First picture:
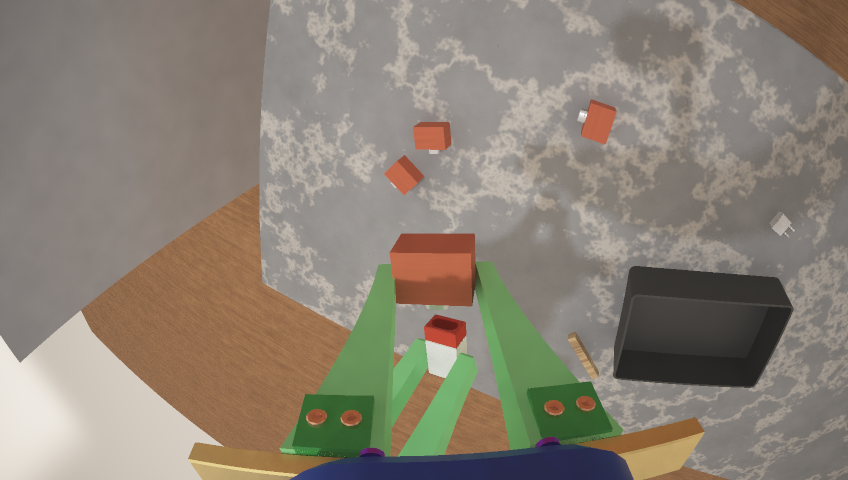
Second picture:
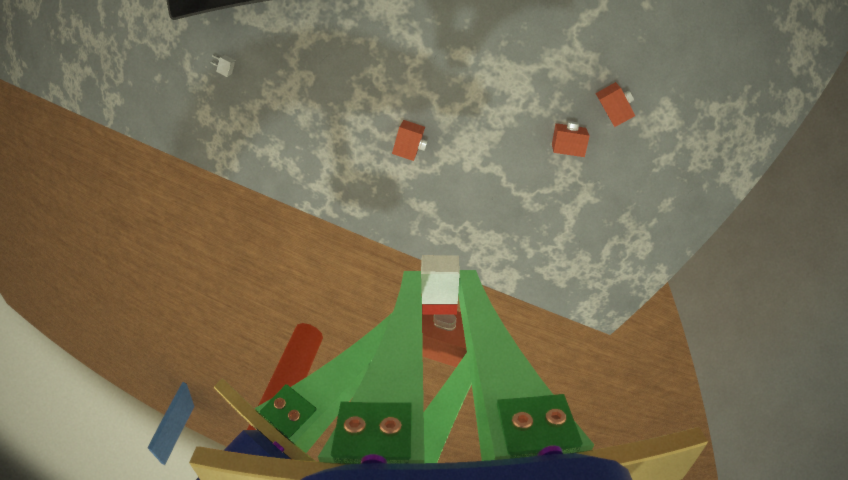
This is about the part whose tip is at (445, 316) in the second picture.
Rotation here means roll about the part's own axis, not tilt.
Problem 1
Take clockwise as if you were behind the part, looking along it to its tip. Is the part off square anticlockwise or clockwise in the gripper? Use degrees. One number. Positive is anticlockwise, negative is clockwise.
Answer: -13
